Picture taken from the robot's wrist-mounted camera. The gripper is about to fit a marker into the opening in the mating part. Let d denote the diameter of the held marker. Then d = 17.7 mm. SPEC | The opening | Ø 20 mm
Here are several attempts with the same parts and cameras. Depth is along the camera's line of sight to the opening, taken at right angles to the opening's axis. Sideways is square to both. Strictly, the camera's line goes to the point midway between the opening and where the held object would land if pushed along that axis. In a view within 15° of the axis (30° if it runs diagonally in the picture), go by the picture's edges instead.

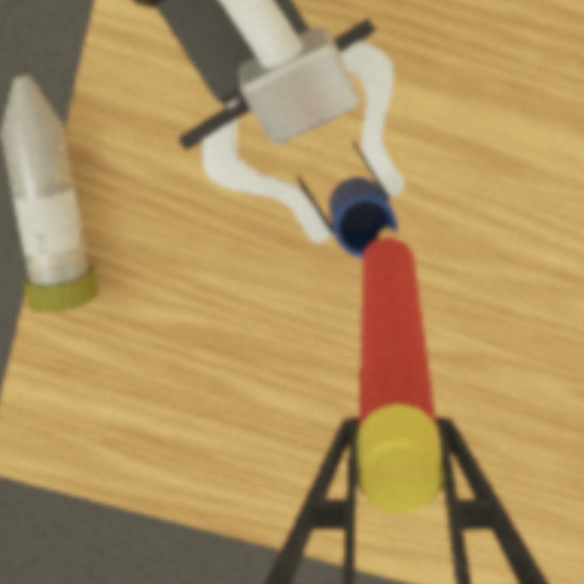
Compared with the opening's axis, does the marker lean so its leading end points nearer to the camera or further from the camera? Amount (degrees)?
2° nearer

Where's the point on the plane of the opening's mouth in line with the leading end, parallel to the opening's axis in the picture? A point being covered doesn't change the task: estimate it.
x=386, y=227

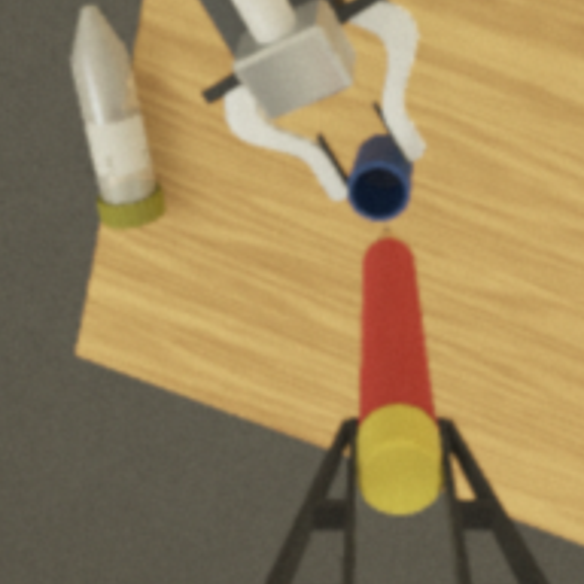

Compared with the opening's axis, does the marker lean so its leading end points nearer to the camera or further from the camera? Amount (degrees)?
4° further

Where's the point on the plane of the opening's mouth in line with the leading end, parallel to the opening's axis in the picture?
x=387, y=225

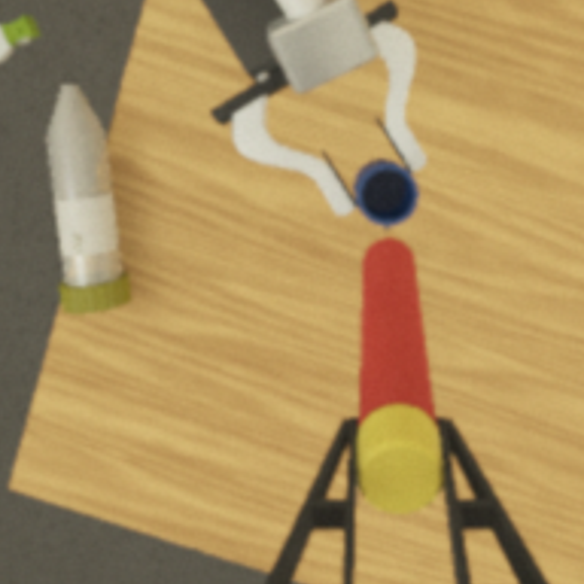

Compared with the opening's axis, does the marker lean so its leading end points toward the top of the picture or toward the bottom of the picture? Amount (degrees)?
13° up

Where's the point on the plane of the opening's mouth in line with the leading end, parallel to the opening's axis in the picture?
x=385, y=225

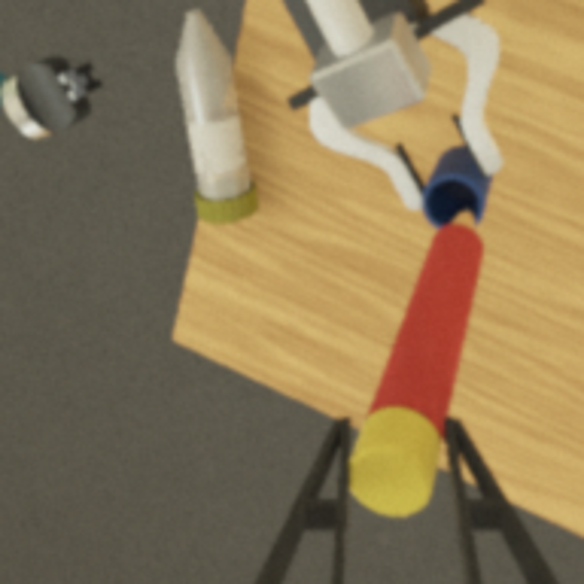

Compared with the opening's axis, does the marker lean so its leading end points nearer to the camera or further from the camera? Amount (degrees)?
0°

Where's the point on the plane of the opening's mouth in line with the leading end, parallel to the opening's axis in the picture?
x=470, y=205

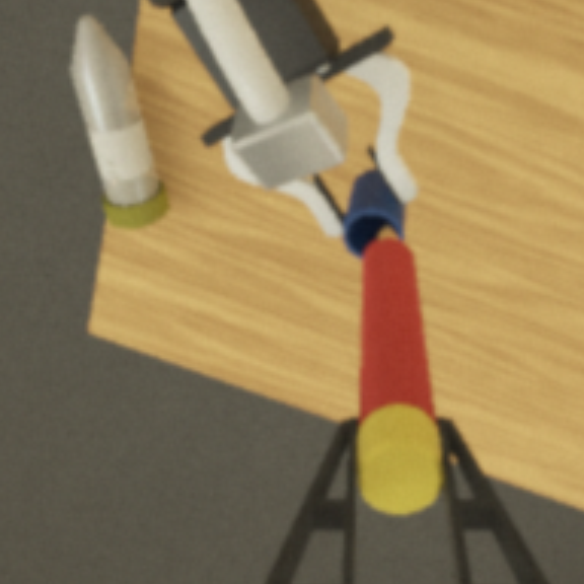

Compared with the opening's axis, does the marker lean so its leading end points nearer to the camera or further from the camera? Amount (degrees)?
11° further

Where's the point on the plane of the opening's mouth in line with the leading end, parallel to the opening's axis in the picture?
x=388, y=218

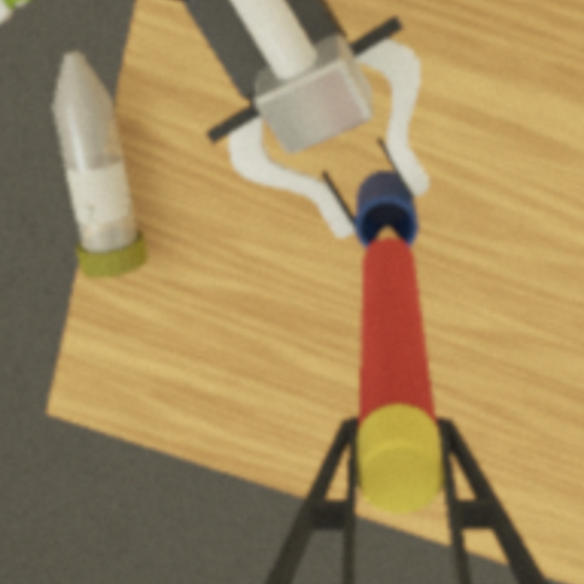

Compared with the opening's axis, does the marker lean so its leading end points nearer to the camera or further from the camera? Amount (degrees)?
0°

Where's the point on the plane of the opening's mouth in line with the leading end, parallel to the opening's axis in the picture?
x=386, y=227
